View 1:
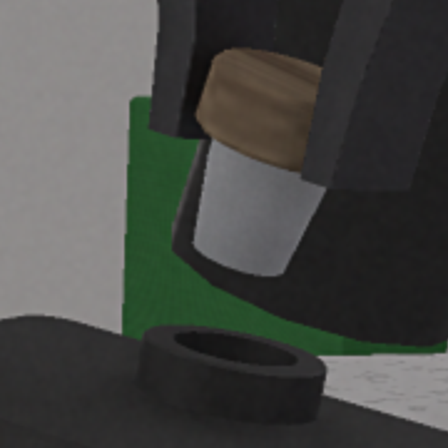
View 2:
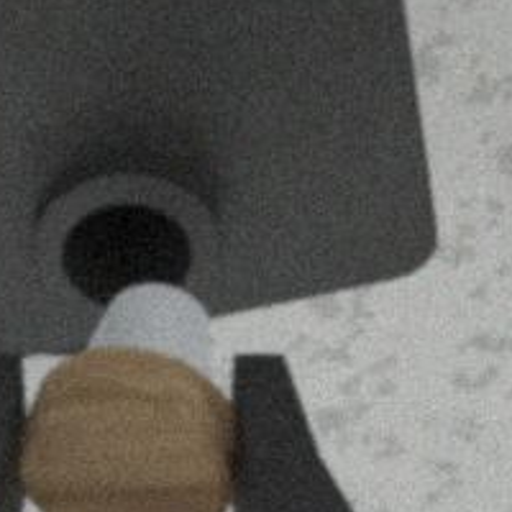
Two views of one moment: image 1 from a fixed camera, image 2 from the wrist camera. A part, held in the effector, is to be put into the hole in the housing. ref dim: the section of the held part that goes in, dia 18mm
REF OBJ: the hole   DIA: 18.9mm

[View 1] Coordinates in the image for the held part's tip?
(238,256)
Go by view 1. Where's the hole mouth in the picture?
(235,348)
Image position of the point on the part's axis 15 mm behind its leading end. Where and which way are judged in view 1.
(269,163)
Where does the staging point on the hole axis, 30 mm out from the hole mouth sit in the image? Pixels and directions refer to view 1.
(273,150)
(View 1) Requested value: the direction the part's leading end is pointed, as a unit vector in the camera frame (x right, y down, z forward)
[-0.29, 0.91, 0.30]
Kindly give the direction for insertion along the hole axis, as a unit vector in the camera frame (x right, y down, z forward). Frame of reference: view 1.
[-0.18, 0.97, 0.18]
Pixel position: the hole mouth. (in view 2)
(126,257)
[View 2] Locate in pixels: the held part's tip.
(158,325)
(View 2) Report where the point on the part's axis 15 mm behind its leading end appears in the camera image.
(139,403)
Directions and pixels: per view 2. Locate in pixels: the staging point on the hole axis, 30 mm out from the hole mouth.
(126,407)
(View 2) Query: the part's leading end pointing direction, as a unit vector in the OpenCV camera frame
[0.17, -0.55, 0.82]
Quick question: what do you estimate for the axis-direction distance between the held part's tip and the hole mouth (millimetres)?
13.0
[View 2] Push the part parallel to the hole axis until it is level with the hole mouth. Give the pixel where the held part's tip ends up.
(156,266)
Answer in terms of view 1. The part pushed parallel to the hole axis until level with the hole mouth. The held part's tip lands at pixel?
(222,340)
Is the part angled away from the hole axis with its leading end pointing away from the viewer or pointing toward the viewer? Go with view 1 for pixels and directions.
away
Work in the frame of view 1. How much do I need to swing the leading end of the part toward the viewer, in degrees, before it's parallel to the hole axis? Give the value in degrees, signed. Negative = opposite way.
+7
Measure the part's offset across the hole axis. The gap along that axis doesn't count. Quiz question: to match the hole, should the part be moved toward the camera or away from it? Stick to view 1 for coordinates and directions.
Toward it
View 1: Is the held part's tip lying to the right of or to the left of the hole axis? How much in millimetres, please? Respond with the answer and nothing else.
2.2 mm left
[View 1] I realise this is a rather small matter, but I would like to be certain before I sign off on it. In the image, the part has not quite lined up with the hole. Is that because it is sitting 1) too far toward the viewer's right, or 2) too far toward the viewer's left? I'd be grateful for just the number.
2
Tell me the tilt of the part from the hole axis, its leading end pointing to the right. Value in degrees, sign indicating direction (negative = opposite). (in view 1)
-7
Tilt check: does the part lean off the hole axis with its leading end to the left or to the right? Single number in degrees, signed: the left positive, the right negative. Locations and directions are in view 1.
+7
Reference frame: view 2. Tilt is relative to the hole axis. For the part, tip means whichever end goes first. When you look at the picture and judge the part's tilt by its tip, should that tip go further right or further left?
The tip should go further left.
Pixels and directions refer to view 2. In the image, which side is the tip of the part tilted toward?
Right
